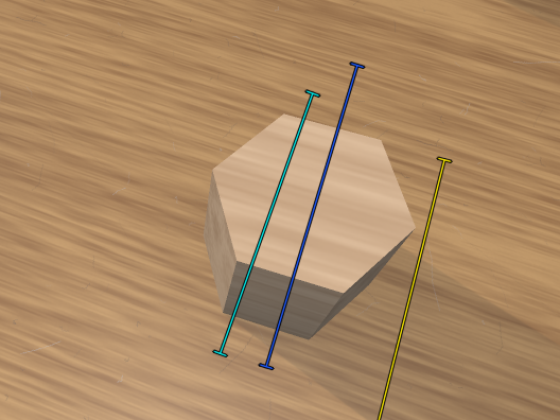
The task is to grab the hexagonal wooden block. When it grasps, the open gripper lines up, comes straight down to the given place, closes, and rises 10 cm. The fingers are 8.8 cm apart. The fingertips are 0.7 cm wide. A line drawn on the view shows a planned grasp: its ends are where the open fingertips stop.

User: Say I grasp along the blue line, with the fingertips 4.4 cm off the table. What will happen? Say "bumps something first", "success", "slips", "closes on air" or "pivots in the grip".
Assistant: closes on air
